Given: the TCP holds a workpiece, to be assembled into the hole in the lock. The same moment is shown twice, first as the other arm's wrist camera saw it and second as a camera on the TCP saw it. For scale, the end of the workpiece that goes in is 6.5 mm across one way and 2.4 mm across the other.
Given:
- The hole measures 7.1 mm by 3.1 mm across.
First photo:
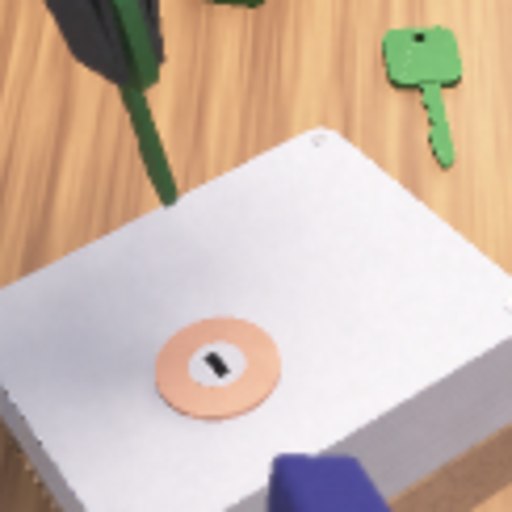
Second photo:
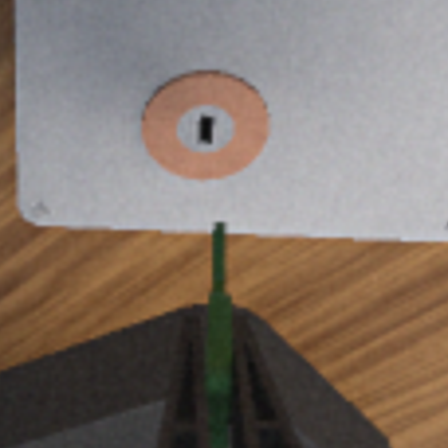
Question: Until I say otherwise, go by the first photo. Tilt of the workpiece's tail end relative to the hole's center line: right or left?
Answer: Left
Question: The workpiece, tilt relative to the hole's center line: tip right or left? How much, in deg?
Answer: Right, 5.6°
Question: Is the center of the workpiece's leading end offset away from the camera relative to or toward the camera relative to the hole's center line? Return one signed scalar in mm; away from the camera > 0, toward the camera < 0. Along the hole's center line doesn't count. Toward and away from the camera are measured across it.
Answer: 7
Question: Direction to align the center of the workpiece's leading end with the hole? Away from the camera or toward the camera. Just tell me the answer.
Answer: Toward
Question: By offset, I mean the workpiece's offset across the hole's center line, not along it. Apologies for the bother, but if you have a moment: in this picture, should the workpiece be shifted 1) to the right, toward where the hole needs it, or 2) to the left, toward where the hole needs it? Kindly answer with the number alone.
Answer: 1
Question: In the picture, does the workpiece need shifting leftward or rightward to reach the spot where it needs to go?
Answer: It needs shifting rightward.
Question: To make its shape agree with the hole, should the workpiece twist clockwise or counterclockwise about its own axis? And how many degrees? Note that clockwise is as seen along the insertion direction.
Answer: Hard to tell from this view: probably between 23.0° clockwise and 12.0° counterclockwise. A closer look or another angle would help.
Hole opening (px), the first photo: (217, 364)
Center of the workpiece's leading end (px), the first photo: (169, 203)
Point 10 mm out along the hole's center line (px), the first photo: (211, 334)
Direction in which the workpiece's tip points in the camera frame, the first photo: [0.23, 0.65, 0.72]
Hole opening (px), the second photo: (205, 129)
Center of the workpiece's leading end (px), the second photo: (219, 226)
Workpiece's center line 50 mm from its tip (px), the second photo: (215, 421)
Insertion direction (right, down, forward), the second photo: [-0.03, -0.63, 0.78]
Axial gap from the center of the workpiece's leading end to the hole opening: 42 mm
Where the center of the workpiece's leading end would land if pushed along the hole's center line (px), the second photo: (208, 100)
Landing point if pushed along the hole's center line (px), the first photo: (199, 344)
